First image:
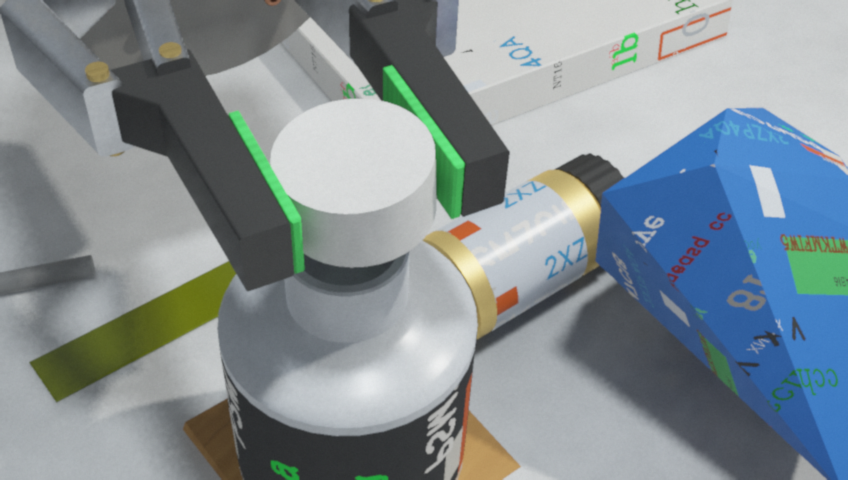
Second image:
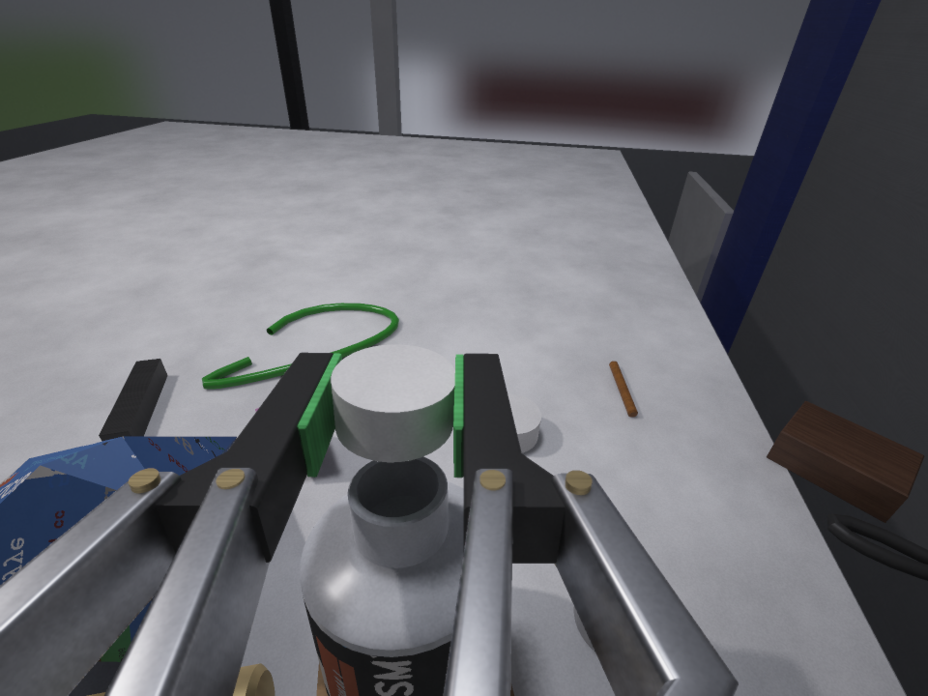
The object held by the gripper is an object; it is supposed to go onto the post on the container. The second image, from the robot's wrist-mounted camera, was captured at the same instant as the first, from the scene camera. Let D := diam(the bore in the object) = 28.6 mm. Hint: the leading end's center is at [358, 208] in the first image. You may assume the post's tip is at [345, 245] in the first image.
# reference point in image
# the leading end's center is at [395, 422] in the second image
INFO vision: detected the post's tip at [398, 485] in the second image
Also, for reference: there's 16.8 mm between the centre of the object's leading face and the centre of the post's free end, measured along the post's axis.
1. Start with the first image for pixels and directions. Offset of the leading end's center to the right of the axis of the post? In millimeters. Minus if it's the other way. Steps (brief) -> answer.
Leading end at [358, 208], post at [345, 245]
Gap along the axis ≈ 16.8 mm
Pushed straight on, it lands at [359, 264]
Its miss has a component of 13.0 px to the right
Scale that way ≈ 4.74 px/mm
Offset = 13.0 / 4.74 = 2.7 mm
Answer: 2.7
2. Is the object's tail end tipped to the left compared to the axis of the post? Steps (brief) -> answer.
Leading end at [358, 208]
10 mm back along its center line: [354, 173]
If it were straight, that would be at [357, 172]
The difference has a component of 3.1 px to the left
At about 5.2 px/mm, that's 3.1 / 5.2 = 0.6 mm
Its tail end leans asin(0.6 / 10) = 3° that way, so its leading end points to the right
Answer: yes
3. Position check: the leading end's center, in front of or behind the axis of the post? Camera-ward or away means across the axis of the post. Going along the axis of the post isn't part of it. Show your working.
The first image: leading end at [358, 208], post at [345, 245]
The second image: leading end at [395, 422], post at [398, 485]
Let g be the gap along the axis, d the offset away from the first image's camera, and s the offset to the right in the first image
s ≈ 2.7 mm
In the first image it looks 7.3 mm out along the axis: 0.67 g + 0.74 d - 0.01 s = 7.3
In the second image it looks 16.2 mm out along the axis: 0.72 g - 0.58 d + 0.39 s = 16.2
Solving: g = 16.8 mm, d = -5.3 mm
Answer: in front
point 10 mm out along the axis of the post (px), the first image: [345, 213]
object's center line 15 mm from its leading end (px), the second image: [394, 375]
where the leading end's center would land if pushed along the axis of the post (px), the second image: [399, 469]
